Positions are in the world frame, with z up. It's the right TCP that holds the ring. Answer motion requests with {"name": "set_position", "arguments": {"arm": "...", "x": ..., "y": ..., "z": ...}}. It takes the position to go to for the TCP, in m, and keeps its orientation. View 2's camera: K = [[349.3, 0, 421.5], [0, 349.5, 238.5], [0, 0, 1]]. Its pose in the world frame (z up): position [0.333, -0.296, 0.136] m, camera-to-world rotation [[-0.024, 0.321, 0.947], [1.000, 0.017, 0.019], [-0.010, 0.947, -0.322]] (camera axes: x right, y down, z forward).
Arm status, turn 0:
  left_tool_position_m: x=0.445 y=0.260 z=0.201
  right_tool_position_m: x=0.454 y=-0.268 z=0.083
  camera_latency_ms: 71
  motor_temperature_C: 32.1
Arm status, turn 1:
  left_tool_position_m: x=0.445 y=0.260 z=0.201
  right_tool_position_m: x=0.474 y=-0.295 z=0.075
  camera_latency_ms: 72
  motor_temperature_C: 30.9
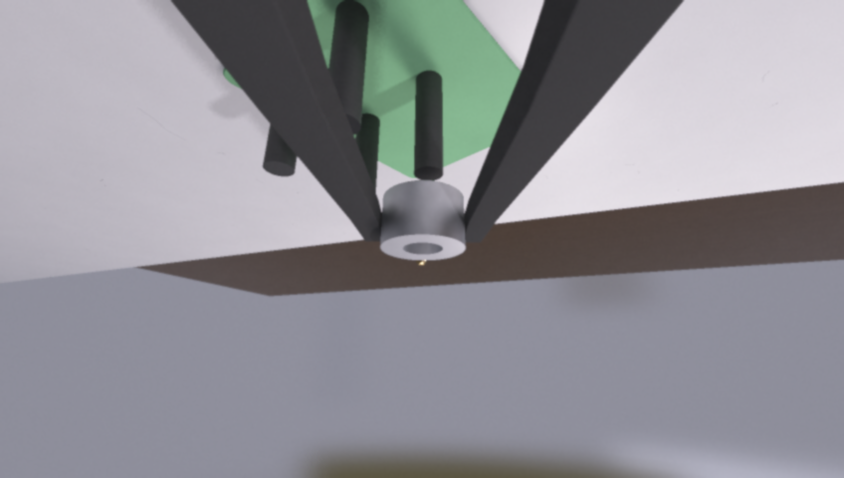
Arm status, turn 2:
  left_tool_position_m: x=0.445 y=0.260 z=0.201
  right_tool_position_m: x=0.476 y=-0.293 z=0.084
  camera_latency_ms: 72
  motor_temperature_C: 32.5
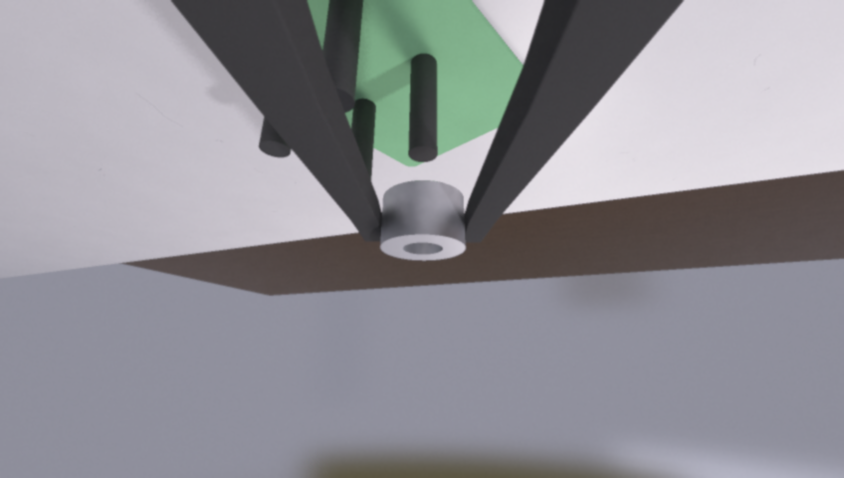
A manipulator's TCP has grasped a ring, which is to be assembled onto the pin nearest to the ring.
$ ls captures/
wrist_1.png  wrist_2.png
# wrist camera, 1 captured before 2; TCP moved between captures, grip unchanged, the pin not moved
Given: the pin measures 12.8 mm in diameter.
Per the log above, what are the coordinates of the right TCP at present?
x=0.476 y=-0.293 z=0.084
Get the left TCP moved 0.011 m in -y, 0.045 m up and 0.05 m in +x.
{"name": "set_position", "arguments": {"arm": "left", "x": 0.495, "y": 0.249, "z": 0.246}}
